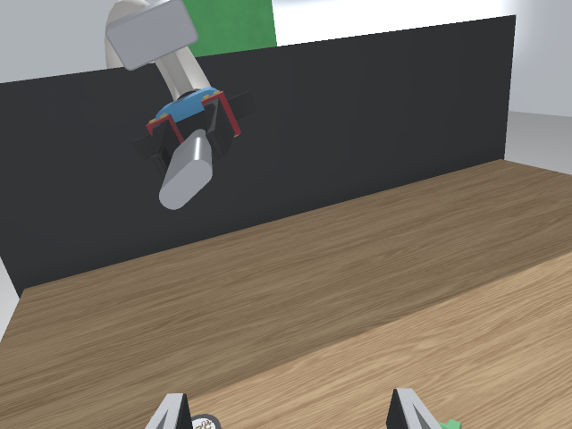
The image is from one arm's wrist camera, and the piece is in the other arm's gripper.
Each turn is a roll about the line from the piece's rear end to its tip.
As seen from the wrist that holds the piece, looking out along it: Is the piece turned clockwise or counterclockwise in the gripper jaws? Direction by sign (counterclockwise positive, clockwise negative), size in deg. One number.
-19

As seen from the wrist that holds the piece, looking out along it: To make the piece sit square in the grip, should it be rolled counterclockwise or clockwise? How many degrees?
counterclockwise, 19°

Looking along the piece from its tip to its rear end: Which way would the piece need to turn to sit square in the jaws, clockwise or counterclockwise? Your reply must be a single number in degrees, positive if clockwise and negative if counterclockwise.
19
